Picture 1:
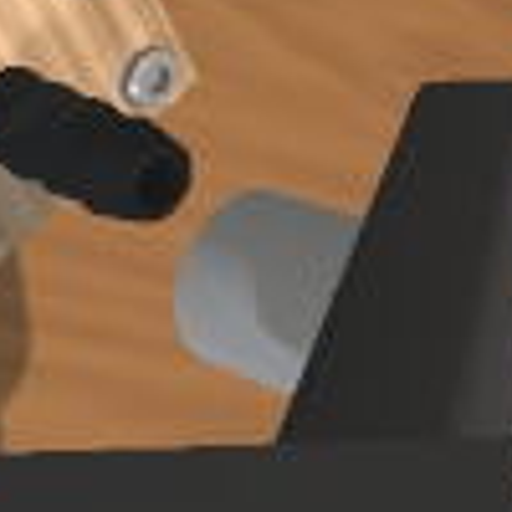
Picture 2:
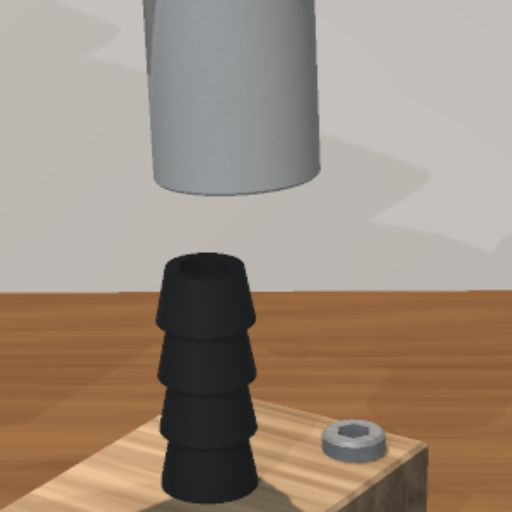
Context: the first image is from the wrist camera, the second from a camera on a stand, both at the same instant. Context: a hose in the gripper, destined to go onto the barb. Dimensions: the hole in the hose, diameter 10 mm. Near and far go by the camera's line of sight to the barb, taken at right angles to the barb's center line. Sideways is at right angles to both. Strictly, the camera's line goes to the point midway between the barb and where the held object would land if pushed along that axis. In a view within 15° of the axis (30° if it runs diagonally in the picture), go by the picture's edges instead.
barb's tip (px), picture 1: (159, 182)
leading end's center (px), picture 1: (242, 274)
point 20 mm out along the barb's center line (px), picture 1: (319, 254)
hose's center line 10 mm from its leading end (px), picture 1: (325, 303)
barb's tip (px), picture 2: (204, 266)
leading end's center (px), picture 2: (237, 176)
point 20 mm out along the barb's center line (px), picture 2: (199, 56)
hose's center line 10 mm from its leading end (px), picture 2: (231, 65)
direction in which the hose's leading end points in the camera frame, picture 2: [0.06, 0.93, 0.36]
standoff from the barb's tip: 0.0102 m
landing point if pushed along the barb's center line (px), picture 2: (238, 283)
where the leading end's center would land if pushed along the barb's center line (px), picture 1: (164, 237)
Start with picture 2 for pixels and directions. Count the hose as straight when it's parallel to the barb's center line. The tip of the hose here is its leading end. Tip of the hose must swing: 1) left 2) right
1
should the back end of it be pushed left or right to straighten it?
right
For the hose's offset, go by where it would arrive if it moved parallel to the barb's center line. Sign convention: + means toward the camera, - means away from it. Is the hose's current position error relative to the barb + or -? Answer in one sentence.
The error is +.
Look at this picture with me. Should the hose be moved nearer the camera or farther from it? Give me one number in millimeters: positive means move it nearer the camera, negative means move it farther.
-4.6 mm
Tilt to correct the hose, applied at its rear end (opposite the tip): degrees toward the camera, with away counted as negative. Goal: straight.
4.8°
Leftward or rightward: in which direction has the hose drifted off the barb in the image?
Rightward
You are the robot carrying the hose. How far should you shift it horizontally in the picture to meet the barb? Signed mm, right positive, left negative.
-3.1 mm
